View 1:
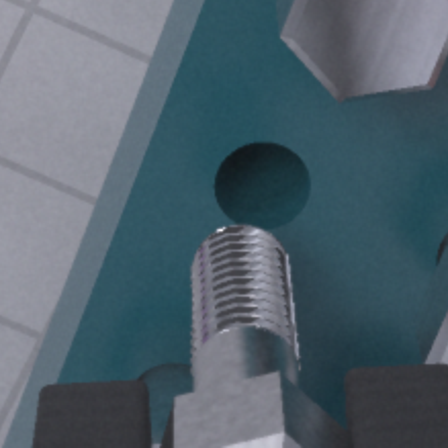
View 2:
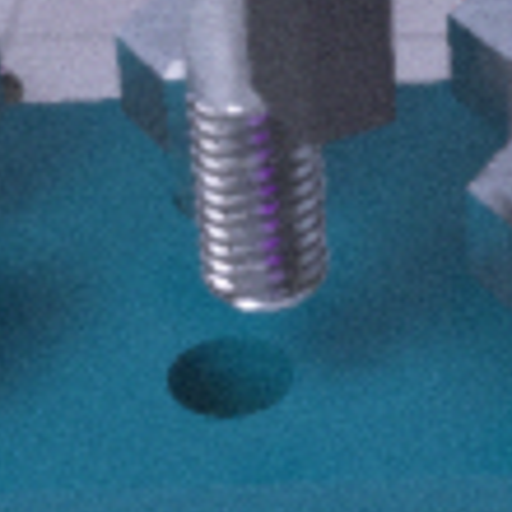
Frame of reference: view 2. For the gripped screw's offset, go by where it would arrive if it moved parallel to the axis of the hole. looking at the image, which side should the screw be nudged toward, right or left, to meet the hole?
left
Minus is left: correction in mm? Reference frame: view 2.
-3 mm
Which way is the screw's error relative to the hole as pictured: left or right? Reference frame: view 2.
Right
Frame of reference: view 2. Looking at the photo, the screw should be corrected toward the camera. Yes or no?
No
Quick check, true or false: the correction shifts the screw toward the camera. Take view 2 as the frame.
False
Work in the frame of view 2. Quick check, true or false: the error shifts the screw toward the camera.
True
